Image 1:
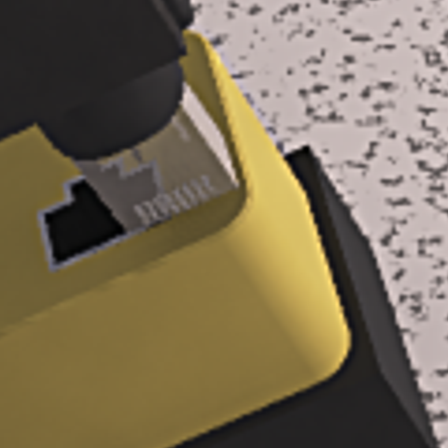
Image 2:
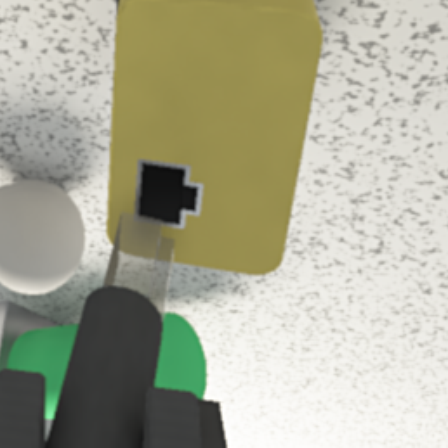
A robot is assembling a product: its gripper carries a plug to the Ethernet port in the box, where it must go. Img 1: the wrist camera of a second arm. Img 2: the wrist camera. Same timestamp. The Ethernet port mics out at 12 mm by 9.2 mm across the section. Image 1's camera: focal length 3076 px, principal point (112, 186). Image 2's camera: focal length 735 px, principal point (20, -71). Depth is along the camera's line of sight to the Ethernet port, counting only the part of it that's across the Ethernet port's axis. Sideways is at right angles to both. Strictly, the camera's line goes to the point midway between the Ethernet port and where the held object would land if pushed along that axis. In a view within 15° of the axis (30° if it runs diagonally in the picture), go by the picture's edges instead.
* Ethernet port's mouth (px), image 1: (103, 215)
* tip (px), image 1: (176, 186)
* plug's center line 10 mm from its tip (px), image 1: (137, 132)
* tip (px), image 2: (140, 241)
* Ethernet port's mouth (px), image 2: (161, 194)
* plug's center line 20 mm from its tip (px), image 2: (116, 349)
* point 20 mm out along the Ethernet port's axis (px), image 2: (154, 298)
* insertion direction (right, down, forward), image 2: [0.21, -0.40, 0.89]
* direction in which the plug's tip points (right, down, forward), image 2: [0.31, -0.39, 0.87]
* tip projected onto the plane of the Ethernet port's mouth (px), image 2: (141, 230)
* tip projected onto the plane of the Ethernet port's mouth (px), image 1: (186, 200)
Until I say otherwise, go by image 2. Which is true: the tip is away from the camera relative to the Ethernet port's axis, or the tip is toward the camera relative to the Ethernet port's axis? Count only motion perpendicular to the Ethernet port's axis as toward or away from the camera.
away
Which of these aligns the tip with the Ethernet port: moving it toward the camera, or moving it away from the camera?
toward
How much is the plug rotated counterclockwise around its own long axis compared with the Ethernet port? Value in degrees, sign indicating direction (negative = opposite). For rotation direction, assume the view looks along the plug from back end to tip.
0
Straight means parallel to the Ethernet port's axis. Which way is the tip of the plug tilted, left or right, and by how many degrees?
Right, 5 degrees
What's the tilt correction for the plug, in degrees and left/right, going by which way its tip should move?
5° left
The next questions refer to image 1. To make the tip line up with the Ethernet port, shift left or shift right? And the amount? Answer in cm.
0.75 cm left
